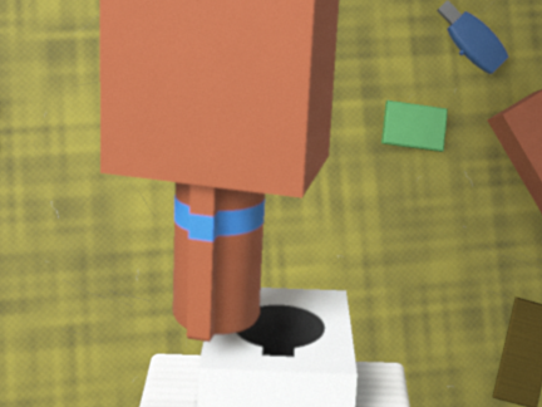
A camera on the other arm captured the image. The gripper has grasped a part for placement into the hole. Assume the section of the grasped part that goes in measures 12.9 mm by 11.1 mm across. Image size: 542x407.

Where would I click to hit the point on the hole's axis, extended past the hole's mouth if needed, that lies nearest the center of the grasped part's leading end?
(280, 299)
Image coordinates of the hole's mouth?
(279, 325)
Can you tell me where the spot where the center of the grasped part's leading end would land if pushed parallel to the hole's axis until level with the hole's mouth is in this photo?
(215, 341)
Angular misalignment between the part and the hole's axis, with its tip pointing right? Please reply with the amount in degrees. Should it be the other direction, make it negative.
-0.7
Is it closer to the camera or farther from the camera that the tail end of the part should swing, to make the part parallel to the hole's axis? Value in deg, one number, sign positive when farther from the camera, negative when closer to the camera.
0.0
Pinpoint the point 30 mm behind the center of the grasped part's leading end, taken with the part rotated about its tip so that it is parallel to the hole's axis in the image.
(220, 85)
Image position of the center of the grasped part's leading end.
(216, 314)
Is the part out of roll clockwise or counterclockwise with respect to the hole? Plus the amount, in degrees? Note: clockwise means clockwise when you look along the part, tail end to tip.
Clockwise, 12.1°
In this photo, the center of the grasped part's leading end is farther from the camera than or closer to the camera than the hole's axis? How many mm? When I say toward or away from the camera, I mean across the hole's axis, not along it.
Closer, 4 mm
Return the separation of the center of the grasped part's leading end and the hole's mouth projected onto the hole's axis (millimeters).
4 mm
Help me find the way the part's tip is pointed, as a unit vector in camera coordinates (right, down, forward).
[-0.06, 0.97, 0.25]
